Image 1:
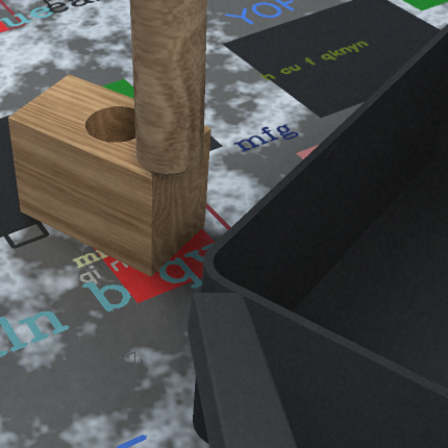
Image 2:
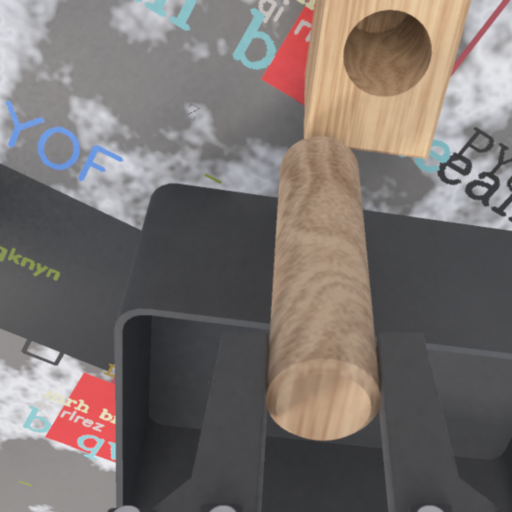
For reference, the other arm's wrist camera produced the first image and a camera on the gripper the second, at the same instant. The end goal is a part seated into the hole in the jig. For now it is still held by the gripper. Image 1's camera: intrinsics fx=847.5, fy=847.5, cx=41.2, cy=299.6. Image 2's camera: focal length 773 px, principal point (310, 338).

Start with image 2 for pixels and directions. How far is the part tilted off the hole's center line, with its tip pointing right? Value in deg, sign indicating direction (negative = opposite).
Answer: 0

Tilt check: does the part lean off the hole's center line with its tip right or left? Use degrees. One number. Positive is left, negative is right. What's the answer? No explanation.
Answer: 0

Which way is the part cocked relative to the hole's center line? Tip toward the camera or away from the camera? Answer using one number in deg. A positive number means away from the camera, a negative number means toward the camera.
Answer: +2

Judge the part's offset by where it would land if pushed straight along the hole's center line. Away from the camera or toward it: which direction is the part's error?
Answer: Away from the camera.
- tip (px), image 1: (169, 158)
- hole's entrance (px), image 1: (116, 123)
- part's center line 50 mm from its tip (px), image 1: (168, 20)
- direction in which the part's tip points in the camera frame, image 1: [0.11, 0.71, 0.70]
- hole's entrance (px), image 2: (387, 55)
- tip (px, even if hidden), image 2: (319, 169)
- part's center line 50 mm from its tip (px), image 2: (321, 272)
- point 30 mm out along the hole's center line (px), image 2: (396, 107)
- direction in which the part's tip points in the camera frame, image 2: [0.00, -0.66, 0.75]
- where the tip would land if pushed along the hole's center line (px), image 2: (319, 158)
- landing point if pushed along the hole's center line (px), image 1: (169, 172)

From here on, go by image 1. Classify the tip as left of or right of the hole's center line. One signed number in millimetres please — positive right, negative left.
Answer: +18.7

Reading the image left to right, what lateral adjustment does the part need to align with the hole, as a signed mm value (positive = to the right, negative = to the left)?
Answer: -18.7 mm

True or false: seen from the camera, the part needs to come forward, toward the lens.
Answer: False

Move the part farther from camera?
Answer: Yes
